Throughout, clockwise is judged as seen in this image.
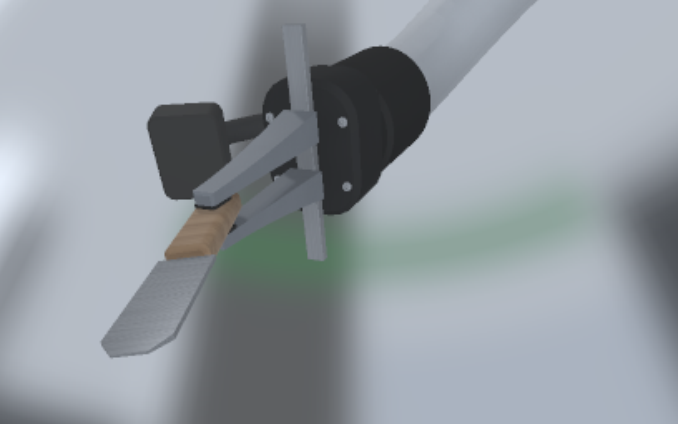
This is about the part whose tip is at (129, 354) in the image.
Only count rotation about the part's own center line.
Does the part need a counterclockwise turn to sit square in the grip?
no
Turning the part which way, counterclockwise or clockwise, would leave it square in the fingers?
clockwise
